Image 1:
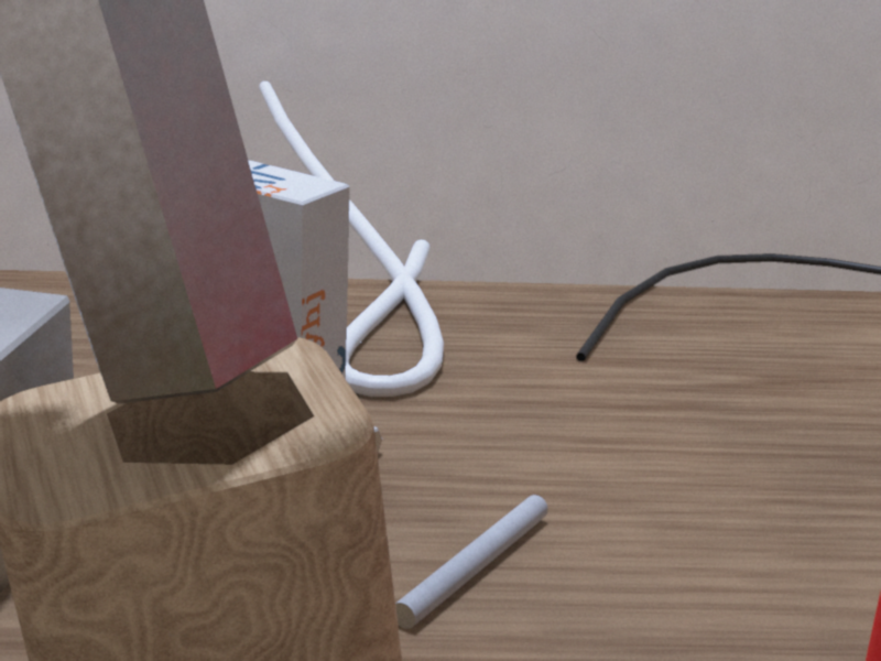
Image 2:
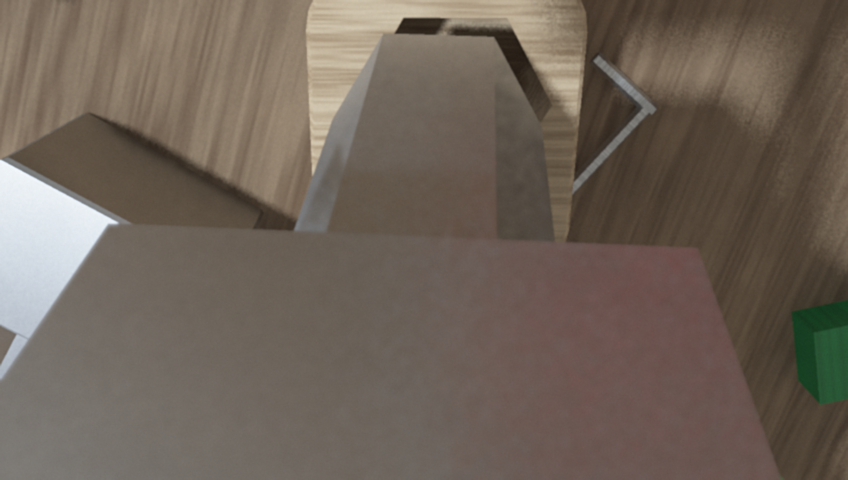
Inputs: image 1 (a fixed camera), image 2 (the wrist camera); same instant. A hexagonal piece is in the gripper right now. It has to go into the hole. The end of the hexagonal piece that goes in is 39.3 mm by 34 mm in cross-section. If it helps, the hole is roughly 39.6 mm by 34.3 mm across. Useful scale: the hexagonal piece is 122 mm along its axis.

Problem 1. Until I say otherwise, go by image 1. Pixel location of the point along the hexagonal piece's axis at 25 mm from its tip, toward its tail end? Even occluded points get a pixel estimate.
(158, 229)

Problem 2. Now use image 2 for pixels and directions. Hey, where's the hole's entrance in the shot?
(453, 104)

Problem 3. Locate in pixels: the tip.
(436, 120)

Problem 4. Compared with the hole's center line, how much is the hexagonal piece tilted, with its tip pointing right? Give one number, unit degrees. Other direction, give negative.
6

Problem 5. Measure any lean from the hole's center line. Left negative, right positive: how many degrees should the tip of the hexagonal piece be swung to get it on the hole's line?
-6°

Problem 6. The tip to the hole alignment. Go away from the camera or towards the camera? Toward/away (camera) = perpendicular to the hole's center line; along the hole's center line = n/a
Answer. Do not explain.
away

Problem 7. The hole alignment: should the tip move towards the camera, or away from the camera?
away

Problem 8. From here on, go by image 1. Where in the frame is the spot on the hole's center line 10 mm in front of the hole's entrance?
(200, 365)

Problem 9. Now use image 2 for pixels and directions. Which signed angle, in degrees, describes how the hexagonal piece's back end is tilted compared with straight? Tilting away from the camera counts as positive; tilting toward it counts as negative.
+5°

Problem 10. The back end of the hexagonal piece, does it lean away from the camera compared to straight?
Yes

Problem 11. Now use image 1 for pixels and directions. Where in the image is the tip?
(197, 358)

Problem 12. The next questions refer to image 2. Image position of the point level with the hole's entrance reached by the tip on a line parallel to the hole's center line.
(434, 104)

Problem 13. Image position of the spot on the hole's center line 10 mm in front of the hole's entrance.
(456, 121)

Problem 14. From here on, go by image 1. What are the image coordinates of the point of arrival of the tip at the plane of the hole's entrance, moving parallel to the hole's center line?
(205, 406)

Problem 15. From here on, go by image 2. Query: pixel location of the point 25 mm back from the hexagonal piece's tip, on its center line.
(429, 183)

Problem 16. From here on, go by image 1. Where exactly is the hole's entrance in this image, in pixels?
(209, 415)

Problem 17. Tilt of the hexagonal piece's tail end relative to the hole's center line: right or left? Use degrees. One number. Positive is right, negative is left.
-7

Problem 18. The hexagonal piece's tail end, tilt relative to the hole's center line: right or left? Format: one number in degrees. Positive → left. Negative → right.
7
